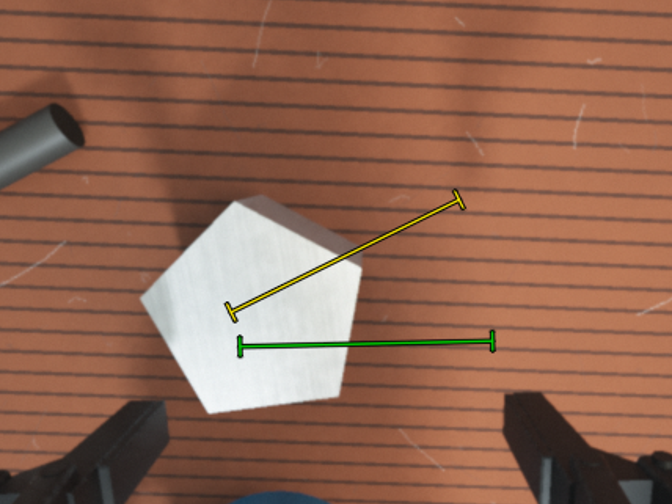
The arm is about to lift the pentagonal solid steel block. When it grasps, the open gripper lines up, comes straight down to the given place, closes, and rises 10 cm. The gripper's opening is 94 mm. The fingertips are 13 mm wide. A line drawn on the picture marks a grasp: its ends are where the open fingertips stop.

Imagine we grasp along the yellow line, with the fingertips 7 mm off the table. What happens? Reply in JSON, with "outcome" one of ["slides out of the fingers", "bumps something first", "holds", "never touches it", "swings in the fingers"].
{"outcome": "bumps something first"}
